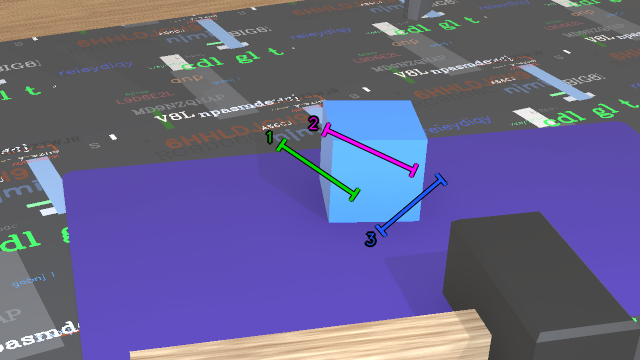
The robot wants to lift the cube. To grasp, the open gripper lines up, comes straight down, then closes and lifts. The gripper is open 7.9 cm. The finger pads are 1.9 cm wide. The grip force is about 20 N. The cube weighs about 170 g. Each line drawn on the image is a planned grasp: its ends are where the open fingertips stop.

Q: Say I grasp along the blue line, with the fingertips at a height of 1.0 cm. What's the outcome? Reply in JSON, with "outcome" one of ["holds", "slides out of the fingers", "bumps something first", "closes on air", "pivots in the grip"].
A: {"outcome": "slides out of the fingers"}
